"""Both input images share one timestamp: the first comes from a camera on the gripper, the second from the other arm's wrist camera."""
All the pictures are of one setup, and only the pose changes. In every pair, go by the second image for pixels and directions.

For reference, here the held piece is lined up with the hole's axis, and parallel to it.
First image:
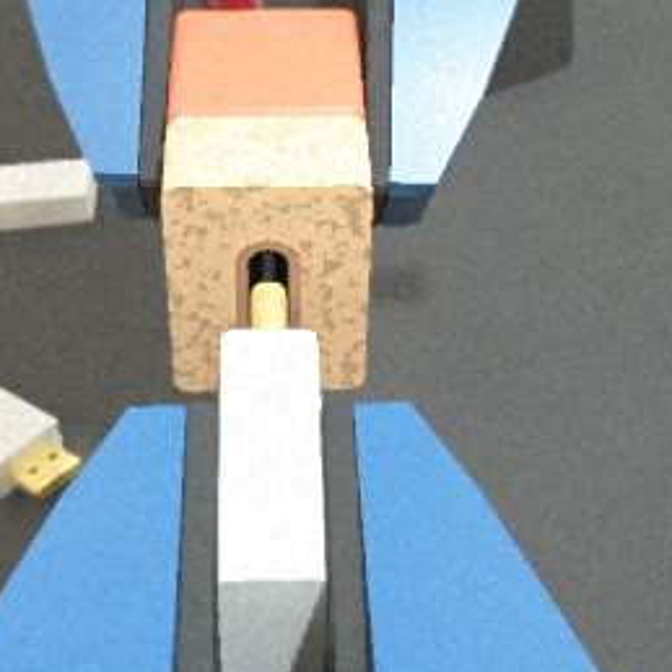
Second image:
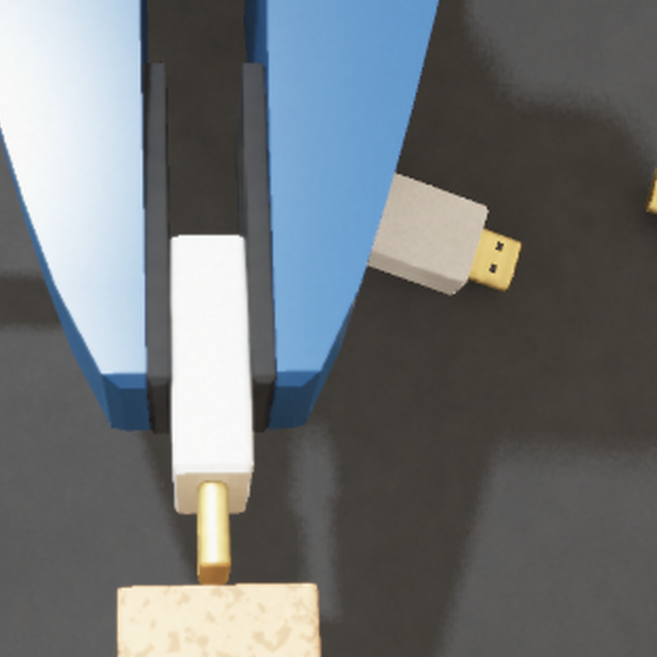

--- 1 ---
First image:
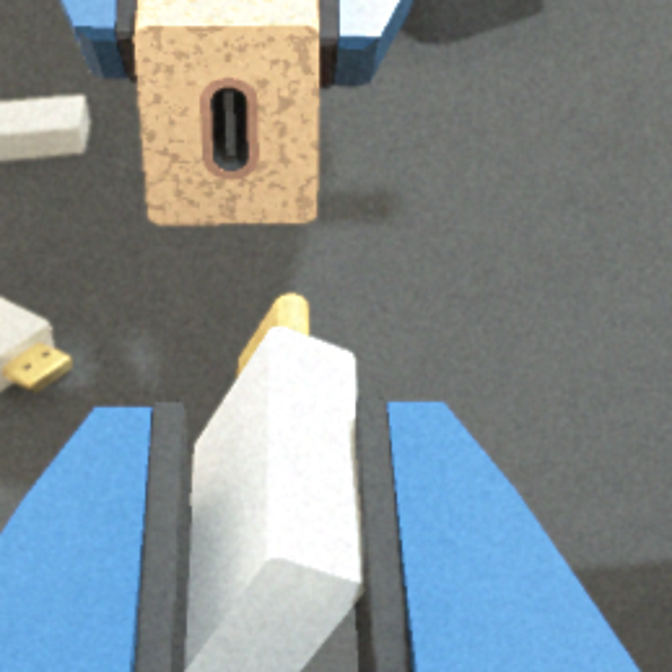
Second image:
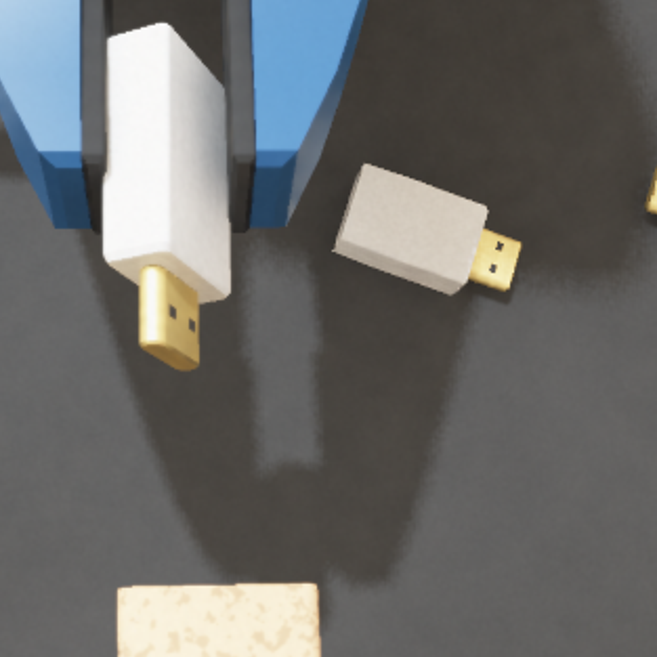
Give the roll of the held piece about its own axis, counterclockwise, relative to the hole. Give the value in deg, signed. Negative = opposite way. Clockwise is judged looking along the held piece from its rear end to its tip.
-27

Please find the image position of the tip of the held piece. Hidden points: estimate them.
[169, 357]

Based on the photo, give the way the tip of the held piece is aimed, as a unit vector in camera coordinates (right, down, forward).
[0.01, 0.99, -0.14]

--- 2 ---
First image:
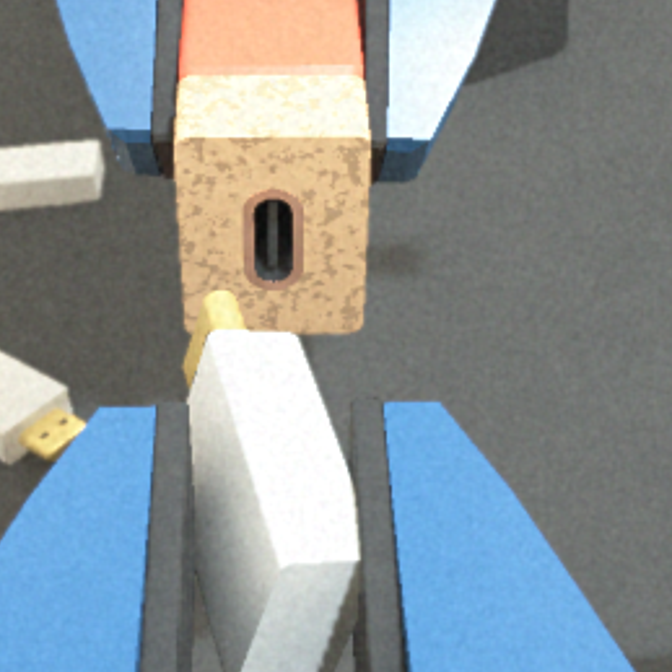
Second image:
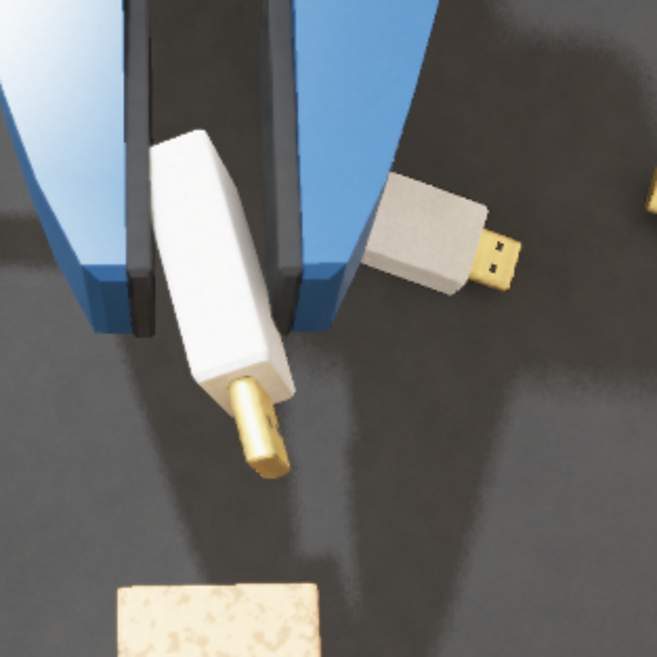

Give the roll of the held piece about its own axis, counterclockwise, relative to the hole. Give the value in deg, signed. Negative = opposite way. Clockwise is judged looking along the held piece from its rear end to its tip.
-16

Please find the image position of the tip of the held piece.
[270, 468]

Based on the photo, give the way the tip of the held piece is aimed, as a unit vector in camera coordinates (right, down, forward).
[0.26, 0.95, -0.16]

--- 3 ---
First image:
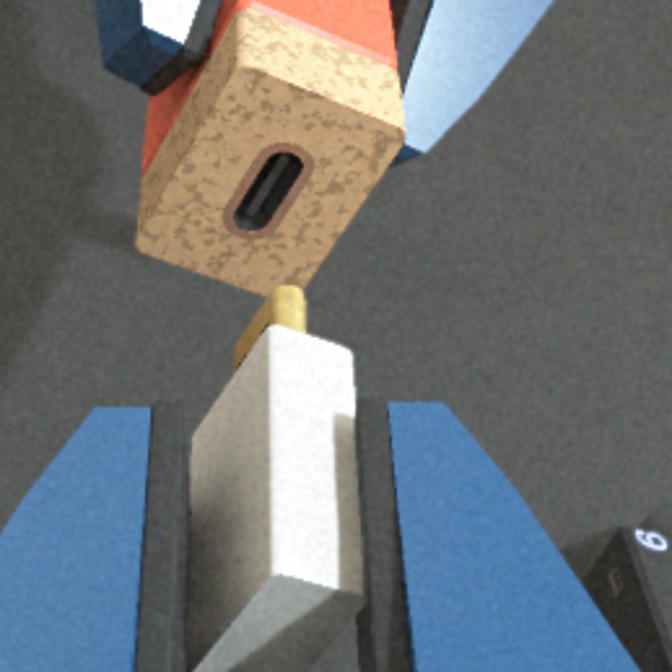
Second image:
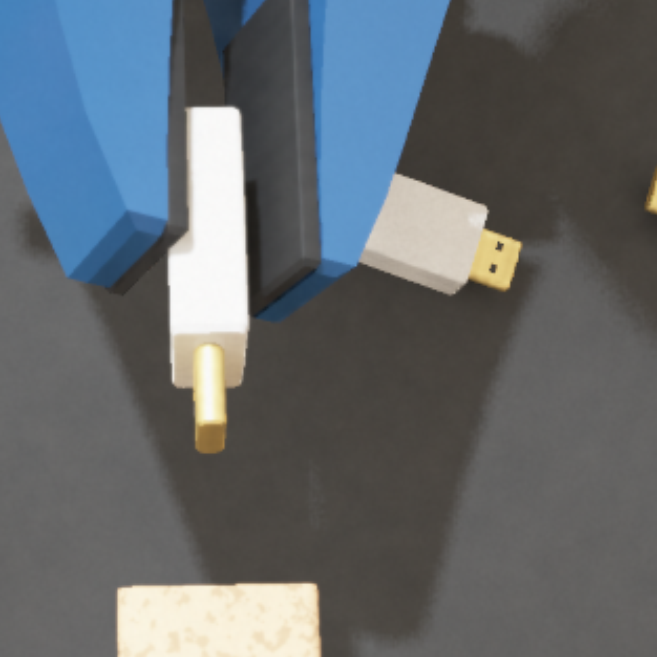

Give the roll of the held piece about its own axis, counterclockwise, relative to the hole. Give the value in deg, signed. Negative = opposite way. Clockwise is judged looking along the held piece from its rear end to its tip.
0

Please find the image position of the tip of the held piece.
[210, 439]

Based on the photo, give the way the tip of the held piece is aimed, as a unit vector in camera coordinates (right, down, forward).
[0.03, 0.98, -0.22]
